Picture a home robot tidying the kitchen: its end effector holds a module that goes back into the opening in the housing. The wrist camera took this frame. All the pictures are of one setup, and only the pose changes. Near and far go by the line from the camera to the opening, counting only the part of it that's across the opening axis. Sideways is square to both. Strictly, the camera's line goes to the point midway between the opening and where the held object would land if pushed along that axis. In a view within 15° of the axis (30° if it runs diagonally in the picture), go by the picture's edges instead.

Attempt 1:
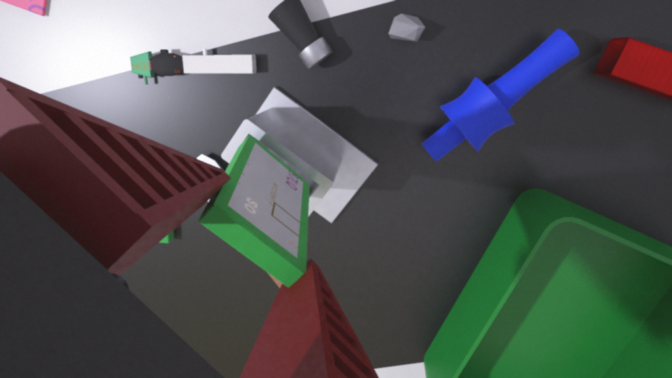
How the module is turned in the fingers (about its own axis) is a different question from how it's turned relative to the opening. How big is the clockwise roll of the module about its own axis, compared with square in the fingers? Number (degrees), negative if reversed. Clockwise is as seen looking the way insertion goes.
-4

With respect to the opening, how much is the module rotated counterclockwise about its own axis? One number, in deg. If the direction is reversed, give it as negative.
-7

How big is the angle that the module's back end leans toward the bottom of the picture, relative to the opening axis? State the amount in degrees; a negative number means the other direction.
6

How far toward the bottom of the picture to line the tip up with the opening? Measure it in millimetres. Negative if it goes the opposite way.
3

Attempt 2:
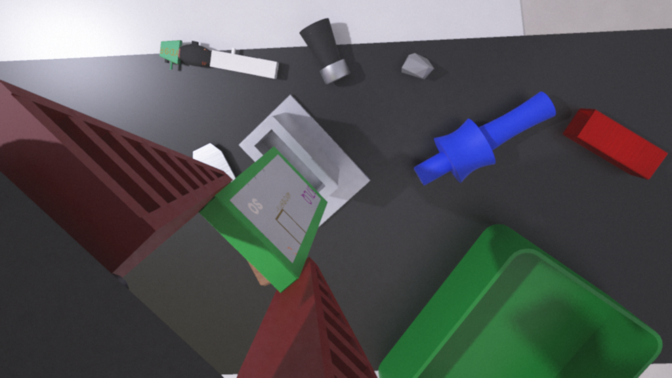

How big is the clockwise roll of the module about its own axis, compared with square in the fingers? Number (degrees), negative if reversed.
0

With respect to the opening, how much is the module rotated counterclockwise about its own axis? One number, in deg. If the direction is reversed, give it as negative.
0

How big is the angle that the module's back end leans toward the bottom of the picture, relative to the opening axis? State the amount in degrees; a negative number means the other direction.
5

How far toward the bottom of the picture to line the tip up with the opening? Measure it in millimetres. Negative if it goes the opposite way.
-2

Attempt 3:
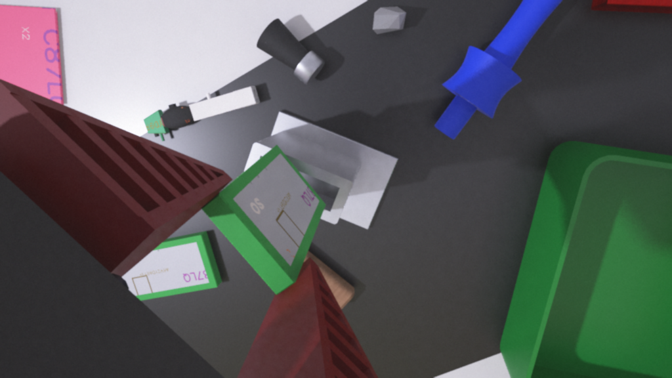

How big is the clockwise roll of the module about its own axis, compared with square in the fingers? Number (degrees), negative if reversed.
5

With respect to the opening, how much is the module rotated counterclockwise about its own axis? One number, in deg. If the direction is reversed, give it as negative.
-31

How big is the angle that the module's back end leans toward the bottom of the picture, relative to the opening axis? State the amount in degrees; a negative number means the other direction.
3

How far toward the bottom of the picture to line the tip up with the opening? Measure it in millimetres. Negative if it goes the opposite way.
3

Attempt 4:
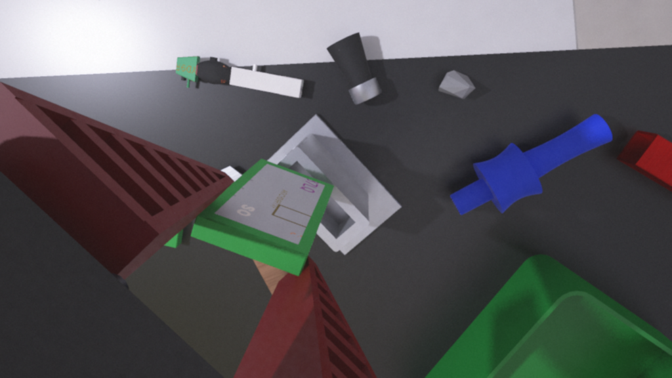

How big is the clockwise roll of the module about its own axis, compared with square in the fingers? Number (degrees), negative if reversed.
-27

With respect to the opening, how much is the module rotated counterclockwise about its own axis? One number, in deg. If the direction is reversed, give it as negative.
27

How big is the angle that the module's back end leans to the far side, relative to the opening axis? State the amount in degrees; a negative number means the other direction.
4

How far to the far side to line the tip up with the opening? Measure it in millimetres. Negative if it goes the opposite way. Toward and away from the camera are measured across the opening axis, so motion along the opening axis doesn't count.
5

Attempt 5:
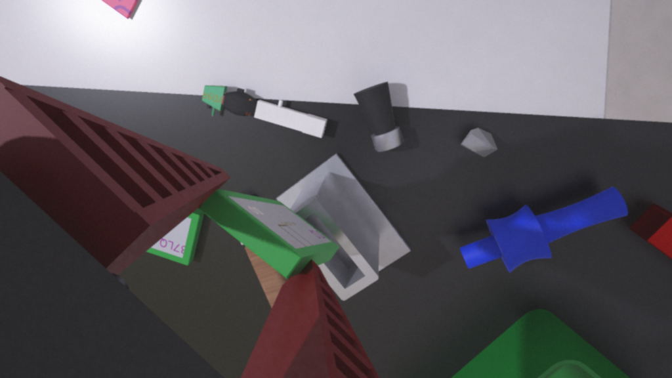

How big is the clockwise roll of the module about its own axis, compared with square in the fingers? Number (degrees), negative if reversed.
-11

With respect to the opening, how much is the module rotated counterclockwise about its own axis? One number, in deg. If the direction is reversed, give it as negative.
19

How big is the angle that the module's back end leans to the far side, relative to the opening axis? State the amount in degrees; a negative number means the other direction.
-19

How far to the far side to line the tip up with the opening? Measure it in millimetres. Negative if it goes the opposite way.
9

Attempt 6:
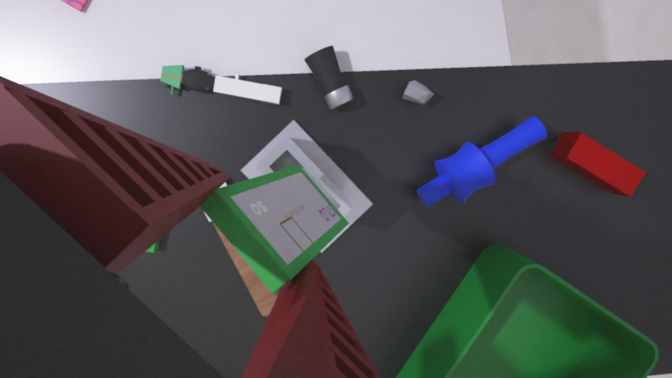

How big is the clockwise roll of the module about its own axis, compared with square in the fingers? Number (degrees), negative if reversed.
-1

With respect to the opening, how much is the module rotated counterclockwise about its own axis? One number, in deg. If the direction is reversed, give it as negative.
-1

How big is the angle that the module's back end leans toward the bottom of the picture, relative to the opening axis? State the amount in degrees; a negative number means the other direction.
3

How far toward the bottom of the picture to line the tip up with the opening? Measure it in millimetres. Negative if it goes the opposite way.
-3
